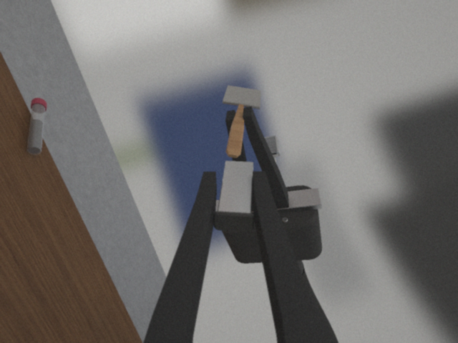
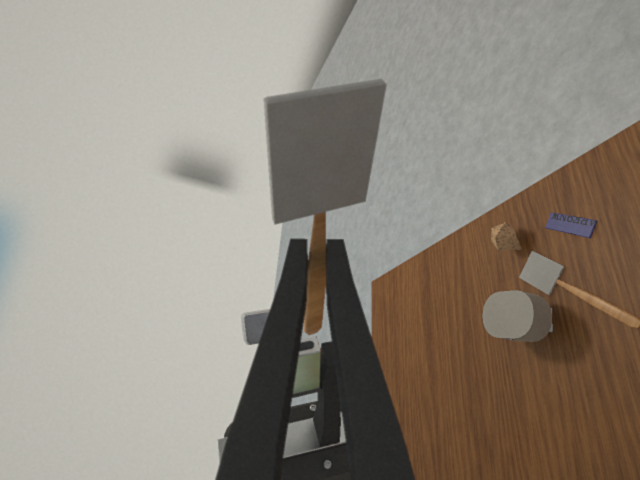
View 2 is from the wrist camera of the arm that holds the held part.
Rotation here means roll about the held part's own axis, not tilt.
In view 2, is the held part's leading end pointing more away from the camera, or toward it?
away

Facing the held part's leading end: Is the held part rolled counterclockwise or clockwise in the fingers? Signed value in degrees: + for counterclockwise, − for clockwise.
-22

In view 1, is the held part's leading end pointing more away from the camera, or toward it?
toward

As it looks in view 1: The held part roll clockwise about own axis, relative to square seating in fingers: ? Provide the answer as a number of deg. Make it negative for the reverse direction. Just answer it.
22

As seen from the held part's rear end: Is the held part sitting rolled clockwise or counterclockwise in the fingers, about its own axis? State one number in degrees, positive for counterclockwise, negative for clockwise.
22

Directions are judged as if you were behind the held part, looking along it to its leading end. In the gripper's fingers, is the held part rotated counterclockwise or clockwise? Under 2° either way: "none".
counterclockwise
